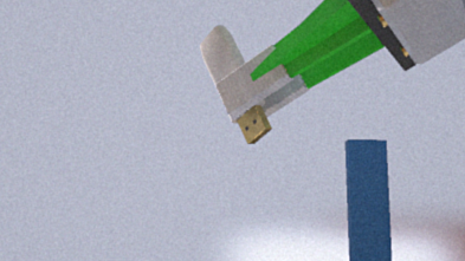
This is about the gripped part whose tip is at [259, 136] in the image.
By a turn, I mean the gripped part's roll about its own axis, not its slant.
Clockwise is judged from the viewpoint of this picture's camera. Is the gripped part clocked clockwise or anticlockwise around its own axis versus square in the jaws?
Anticlockwise
